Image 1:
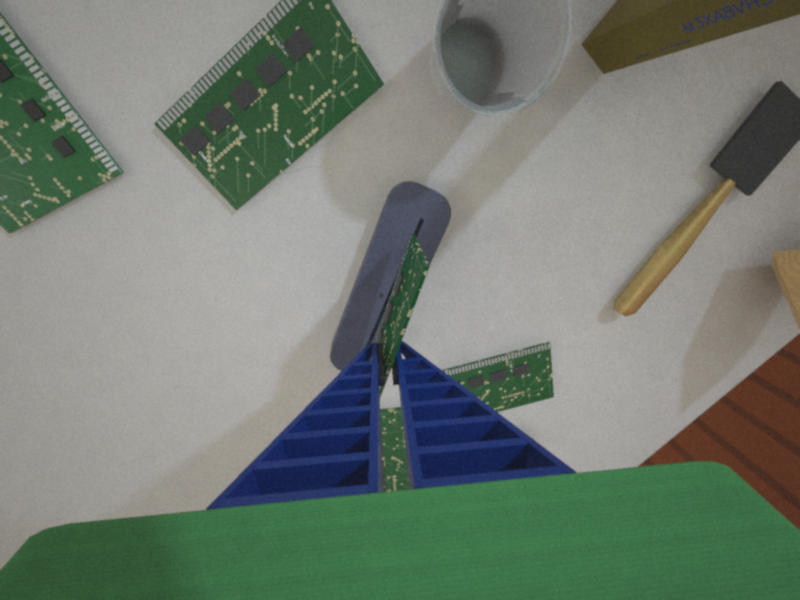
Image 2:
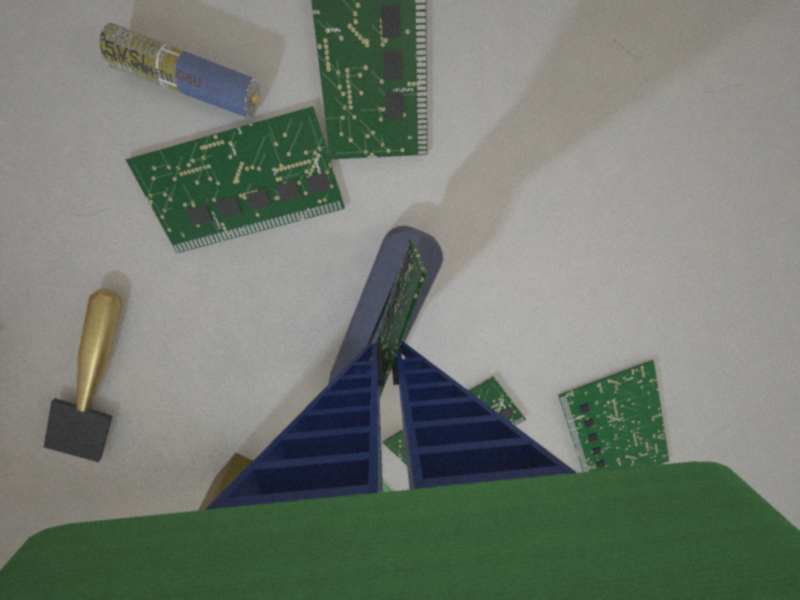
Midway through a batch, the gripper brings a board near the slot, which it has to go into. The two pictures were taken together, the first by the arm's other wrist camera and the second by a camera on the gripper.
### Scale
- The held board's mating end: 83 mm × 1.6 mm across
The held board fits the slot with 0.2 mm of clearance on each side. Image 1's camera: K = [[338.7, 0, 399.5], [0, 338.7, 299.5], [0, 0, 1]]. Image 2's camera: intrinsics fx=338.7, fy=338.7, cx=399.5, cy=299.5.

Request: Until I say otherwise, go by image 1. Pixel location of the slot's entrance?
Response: (388, 297)
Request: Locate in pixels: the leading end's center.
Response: (384, 316)
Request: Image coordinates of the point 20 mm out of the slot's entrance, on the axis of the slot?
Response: (391, 316)
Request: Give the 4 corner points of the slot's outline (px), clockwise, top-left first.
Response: (419, 221), (423, 222), (362, 362), (359, 361)
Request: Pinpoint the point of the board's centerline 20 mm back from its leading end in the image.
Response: (386, 337)
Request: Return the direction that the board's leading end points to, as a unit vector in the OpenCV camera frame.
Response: [-0.08, -0.41, 0.91]
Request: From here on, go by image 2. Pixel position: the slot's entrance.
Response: (378, 322)
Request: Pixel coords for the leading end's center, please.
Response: (383, 320)
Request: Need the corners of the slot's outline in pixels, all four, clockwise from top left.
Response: (407, 250), (411, 252), (354, 382), (350, 381)
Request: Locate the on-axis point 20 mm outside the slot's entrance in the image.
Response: (378, 343)
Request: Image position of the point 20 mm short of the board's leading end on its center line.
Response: (384, 342)
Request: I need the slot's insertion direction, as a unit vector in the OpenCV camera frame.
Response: [-0.05, -0.41, 0.91]
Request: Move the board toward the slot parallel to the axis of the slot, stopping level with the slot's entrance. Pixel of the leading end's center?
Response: (383, 312)
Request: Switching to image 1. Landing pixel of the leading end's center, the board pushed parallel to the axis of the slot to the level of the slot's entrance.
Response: (383, 308)
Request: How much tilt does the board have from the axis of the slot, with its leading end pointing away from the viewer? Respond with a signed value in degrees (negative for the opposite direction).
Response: 0
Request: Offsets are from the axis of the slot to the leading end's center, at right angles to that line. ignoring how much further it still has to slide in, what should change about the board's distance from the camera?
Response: make it closer
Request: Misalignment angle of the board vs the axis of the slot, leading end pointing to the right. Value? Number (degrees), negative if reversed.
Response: 1
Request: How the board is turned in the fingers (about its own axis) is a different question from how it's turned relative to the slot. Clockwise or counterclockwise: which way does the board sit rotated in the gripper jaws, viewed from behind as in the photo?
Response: Clockwise
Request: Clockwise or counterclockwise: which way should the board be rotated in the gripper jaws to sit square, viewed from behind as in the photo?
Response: Counterclockwise
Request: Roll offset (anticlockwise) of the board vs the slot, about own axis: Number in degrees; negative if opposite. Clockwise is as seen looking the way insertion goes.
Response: 4
